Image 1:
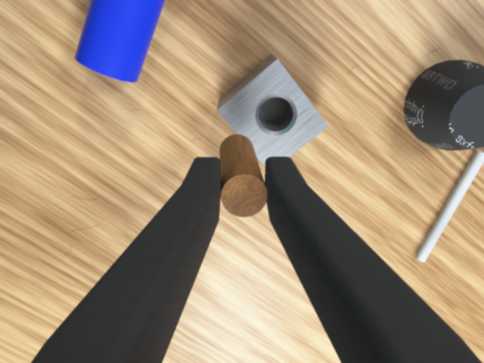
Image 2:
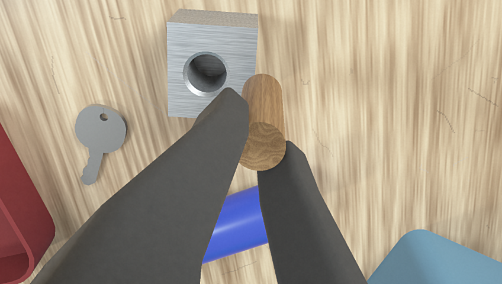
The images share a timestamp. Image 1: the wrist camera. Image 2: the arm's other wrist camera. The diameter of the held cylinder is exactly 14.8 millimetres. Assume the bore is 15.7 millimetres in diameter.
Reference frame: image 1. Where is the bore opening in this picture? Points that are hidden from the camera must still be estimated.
(276, 115)

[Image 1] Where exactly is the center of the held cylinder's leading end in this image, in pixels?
(236, 150)

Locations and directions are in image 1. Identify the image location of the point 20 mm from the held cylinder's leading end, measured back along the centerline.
(239, 166)

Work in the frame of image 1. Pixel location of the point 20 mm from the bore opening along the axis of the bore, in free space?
(281, 125)

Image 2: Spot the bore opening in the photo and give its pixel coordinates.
(206, 74)

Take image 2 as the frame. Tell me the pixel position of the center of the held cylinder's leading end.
(261, 93)

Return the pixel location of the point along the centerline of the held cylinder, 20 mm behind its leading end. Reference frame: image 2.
(260, 111)

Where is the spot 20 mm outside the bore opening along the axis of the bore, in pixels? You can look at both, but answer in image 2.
(200, 91)

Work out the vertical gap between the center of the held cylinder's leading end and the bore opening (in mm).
12.5 mm

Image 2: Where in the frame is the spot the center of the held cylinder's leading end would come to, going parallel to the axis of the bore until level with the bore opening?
(261, 82)

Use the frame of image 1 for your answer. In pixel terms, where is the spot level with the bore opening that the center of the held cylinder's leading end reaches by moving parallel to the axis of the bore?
(236, 142)

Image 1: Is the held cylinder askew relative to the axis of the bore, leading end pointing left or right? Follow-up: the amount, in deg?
Left, 2 degrees

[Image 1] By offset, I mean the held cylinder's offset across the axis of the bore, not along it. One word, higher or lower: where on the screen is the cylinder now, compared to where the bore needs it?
lower

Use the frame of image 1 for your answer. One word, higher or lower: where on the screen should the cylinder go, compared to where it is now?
higher

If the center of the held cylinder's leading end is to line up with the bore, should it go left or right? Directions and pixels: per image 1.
Right

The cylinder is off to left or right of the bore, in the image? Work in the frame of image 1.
Left

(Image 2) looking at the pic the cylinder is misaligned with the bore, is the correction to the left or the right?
to the left

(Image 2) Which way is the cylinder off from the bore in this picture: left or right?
right
